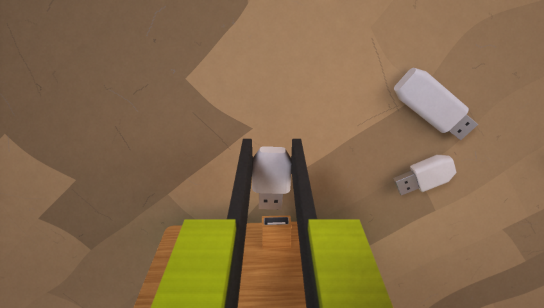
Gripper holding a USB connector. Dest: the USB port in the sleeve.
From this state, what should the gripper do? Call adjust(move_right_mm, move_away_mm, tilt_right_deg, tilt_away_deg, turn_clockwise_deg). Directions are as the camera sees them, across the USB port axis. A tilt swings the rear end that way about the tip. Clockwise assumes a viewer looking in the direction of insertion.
adjust(3.0, 0.4, -3, 2, -2)

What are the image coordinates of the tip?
[270, 206]

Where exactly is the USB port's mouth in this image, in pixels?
[276, 220]

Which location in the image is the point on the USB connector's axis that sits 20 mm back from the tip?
[271, 175]

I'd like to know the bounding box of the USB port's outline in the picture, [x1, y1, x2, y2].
[264, 217, 288, 224]

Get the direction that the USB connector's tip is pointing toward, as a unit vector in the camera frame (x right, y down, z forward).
[-0.03, 0.86, 0.51]

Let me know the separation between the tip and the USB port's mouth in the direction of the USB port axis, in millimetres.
10

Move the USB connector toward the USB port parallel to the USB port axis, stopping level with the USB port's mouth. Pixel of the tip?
[270, 221]
